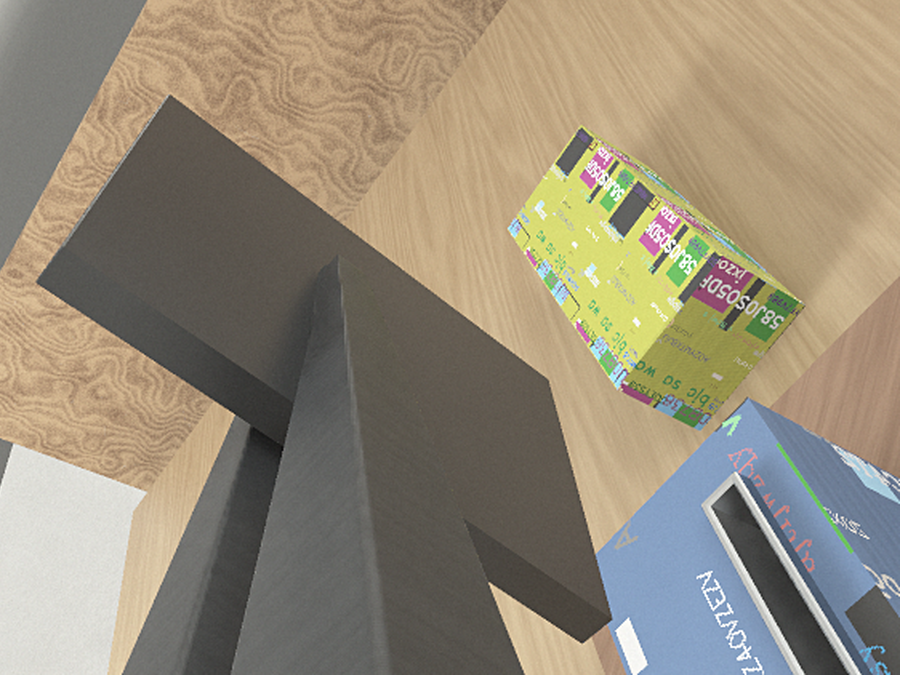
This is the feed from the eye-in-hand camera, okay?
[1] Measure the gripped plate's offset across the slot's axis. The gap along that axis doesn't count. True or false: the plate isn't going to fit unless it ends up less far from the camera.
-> True
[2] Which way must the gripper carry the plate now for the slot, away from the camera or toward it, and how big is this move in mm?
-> Toward the camera, 7.0 mm.
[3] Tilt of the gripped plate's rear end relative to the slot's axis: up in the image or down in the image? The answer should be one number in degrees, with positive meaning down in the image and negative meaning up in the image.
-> -10
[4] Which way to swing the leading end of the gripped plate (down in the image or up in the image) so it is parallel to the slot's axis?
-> Up
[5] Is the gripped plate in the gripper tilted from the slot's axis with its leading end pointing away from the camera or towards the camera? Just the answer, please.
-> Towards
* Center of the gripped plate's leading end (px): (563, 491)
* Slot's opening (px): (791, 618)
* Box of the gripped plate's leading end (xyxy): [528, 380, 613, 644]
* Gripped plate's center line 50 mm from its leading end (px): (310, 310)
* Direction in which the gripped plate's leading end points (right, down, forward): [0.77, 0.57, 0.29]
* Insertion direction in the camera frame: [0.83, 0.41, 0.38]
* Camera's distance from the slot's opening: 19.2 cm
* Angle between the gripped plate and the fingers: 90°
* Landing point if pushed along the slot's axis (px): (769, 582)
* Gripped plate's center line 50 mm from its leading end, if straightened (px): (286, 368)
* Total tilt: 11°
